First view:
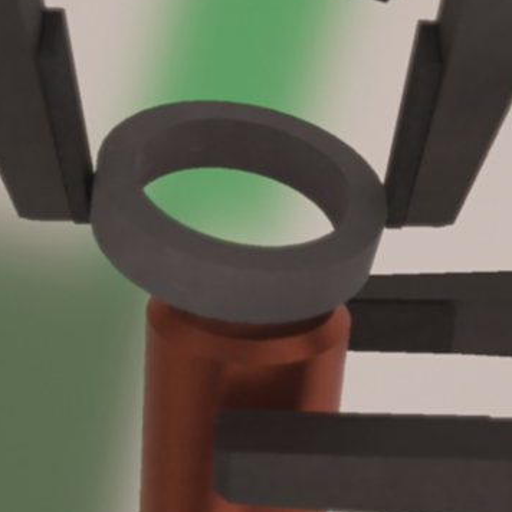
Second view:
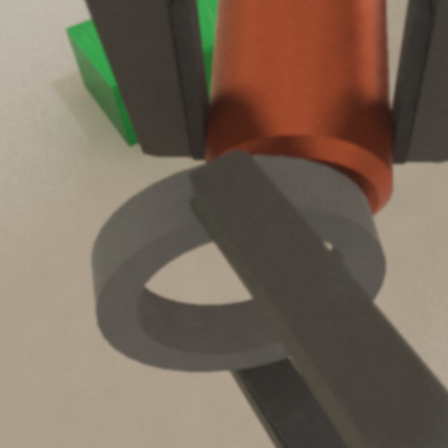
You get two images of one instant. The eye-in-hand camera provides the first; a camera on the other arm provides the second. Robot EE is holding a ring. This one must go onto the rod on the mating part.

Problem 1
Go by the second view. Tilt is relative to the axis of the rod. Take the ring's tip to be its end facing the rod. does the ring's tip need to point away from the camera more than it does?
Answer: no

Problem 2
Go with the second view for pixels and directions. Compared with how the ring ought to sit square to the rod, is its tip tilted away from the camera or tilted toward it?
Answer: Away from the camera

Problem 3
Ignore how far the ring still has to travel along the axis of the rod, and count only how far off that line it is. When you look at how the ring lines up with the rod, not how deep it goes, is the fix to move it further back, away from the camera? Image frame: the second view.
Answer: No

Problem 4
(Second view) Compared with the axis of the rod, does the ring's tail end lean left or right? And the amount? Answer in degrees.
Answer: 12° right

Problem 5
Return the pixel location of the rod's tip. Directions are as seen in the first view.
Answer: [250, 297]

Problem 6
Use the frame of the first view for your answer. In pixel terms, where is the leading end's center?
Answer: [234, 228]

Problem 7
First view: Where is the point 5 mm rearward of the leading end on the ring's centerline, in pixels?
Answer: [241, 196]

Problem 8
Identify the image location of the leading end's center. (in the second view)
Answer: [236, 246]

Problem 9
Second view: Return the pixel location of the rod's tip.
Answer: [299, 201]

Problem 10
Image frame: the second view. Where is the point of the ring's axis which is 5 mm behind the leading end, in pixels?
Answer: [242, 278]

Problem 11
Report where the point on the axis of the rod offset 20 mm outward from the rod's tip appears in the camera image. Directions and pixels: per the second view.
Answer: [296, 344]

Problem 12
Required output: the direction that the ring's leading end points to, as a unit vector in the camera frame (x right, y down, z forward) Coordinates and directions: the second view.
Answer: [-0.27, -0.76, 0.59]

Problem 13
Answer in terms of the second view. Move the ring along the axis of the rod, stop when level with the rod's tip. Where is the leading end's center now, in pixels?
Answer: [238, 209]

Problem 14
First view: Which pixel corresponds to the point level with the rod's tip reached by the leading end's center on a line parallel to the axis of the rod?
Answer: [232, 267]

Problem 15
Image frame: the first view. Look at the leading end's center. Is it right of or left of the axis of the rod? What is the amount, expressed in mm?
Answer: 2.5 mm left

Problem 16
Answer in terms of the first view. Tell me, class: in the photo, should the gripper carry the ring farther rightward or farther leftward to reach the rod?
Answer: It should carry it farther rightward.
